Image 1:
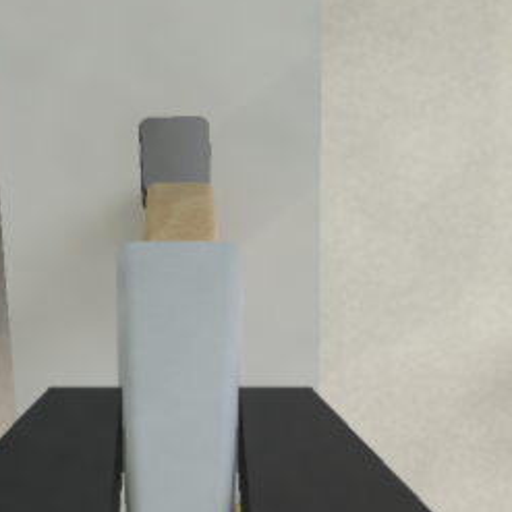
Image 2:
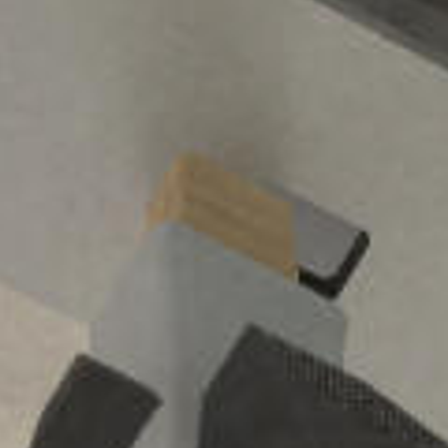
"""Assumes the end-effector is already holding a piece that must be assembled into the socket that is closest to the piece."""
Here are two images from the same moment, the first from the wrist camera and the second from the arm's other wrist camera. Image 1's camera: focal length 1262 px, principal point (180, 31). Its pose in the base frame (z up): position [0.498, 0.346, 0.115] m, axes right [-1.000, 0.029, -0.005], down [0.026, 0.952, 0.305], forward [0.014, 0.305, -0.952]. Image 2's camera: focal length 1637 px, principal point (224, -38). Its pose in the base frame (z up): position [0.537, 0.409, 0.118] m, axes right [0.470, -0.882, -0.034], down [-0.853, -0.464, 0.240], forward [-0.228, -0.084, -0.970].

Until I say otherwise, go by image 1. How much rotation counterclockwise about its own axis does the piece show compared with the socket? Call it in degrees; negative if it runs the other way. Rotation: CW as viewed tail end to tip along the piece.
-2
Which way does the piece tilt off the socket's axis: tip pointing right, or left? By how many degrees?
0°
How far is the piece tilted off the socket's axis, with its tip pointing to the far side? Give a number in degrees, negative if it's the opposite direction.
2
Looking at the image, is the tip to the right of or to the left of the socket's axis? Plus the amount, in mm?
0.5 mm right
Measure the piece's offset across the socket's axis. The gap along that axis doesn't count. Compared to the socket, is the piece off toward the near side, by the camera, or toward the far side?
Toward the far side, 5.5 mm.
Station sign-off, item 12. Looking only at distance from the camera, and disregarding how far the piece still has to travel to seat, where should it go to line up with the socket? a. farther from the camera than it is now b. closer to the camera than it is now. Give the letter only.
b
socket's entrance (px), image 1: (175, 164)
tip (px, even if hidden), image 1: (180, 227)
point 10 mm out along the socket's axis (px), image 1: (174, 219)
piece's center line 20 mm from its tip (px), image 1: (180, 349)
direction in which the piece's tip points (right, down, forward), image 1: [0.00, -0.26, 0.96]
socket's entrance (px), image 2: (296, 242)
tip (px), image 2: (218, 208)
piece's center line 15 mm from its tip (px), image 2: (218, 320)
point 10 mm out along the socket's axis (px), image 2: (297, 311)
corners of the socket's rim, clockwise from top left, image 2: (259, 175), (375, 235), (332, 307), (216, 248)
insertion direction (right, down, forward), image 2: [0.03, -0.24, 0.97]
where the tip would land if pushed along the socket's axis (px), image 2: (219, 206)
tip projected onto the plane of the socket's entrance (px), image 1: (180, 225)
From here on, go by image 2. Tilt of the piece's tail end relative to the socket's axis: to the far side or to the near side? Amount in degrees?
1° to the far side
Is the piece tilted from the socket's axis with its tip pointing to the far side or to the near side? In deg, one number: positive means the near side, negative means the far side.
1
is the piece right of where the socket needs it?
no
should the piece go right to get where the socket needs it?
yes
